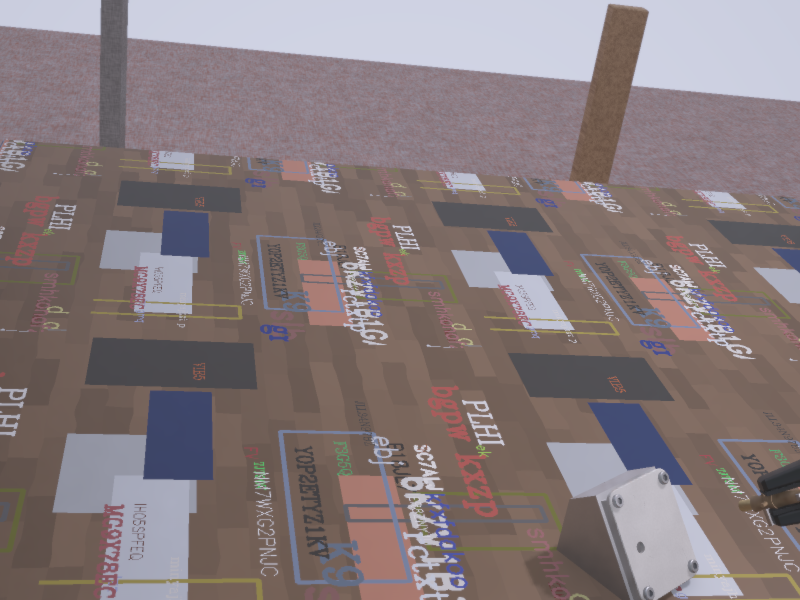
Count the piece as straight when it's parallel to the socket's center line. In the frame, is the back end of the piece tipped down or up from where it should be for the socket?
up
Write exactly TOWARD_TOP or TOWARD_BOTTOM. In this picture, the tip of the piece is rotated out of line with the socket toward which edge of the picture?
TOWARD_BOTTOM
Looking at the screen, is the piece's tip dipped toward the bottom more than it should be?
Yes
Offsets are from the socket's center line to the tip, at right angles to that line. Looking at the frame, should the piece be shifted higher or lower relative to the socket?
Lower
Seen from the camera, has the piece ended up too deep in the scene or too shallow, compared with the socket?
Too shallow
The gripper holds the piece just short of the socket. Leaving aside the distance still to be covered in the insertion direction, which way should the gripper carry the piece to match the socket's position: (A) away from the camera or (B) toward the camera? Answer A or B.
A
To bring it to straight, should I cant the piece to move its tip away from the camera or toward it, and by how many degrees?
Tip away from the camera, 3°
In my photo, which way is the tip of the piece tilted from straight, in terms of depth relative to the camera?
Toward the camera
